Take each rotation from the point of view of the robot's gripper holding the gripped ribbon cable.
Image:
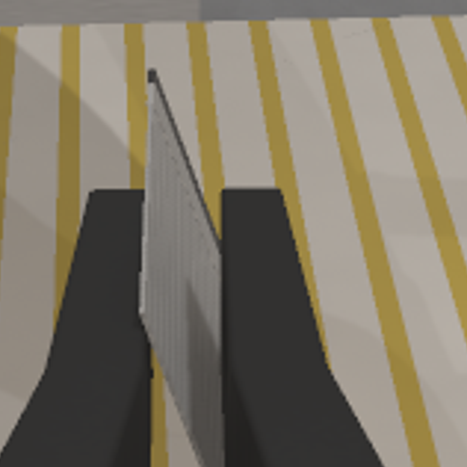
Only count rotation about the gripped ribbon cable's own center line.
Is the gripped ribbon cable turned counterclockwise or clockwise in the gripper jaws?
counterclockwise
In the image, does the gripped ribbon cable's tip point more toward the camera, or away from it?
away
